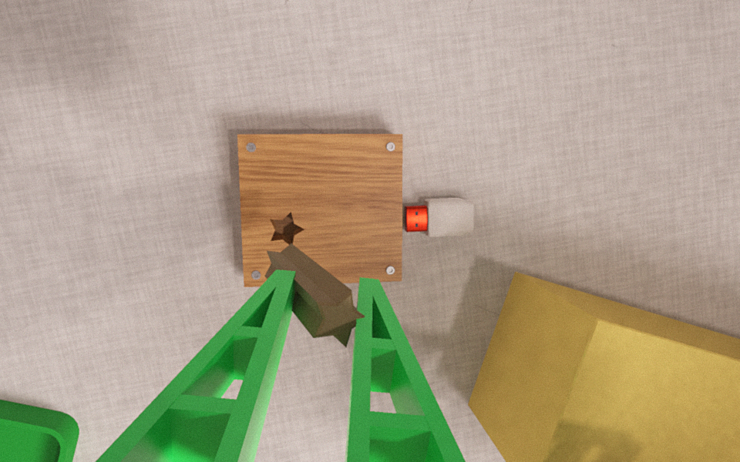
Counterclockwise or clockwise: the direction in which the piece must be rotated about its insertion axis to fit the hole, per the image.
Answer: counterclockwise
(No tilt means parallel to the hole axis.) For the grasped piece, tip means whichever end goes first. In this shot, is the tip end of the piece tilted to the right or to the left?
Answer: It's tilted to the left.
